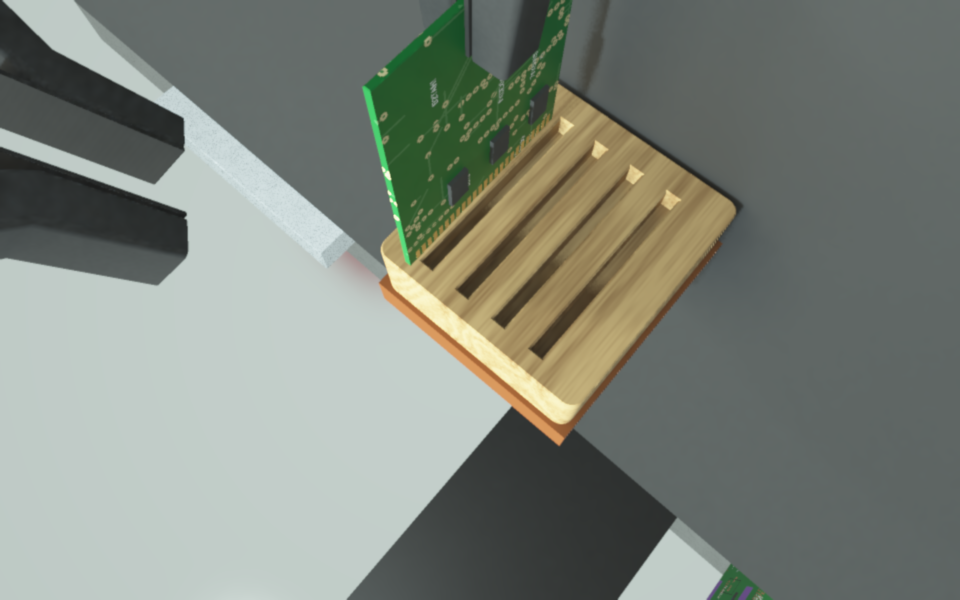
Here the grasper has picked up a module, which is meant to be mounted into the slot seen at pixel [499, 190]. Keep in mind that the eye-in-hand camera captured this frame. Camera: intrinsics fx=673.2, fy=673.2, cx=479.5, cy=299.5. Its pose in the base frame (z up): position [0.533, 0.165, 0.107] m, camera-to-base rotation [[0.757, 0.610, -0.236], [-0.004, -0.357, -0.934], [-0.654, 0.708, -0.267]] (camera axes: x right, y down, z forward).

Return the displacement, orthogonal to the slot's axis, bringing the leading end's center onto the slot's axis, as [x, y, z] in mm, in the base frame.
[0.7, 0.0, -6.2]

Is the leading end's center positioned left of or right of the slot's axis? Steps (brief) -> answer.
Leading end at (481, 187), slot at (499, 190)
Gap along the axis ≈ 8.6 mm
Pushed straight in, it lands at (481, 205)
Its miss has a component of 17.6 px left
Scale that way ≈ 3.93 px/mm
Offset = 17.6 / 3.93 = 4.5 mm
Answer: Left

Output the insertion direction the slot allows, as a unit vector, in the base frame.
[0.00, -1.00, 0.00]

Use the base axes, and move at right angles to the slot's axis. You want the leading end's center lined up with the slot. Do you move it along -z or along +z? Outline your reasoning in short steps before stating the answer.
Move right ≈ 4.5 mm, along [0.77, 0.00, -0.63]
Move farther from the camera ≈ 4.4 mm, along [-0.63, 0.00, -0.77]
z: 4.5 × -0.63 + 4.4 × -0.77 = -6.2 mm
Answer: -z

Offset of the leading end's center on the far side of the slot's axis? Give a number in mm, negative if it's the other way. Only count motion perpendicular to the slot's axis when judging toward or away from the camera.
-4.4

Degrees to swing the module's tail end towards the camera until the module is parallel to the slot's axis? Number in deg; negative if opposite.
0

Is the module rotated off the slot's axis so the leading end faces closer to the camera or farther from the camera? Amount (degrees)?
0°

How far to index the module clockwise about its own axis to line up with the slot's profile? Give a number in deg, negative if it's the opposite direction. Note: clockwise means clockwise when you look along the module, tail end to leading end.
1

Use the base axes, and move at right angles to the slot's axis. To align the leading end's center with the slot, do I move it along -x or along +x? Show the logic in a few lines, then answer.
Move right ≈ 4.5 mm, along [0.77, 0.00, -0.63]
Move farther from the camera ≈ 4.4 mm, along [-0.63, 0.00, -0.77]
x: 4.5 × 0.77 + 4.4 × -0.63 = 0.7 mm
Answer: +x
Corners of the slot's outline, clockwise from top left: (560, 118), (571, 125), (432, 268), (422, 260)
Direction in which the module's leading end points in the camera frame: [0.00, 0.35, 0.94]
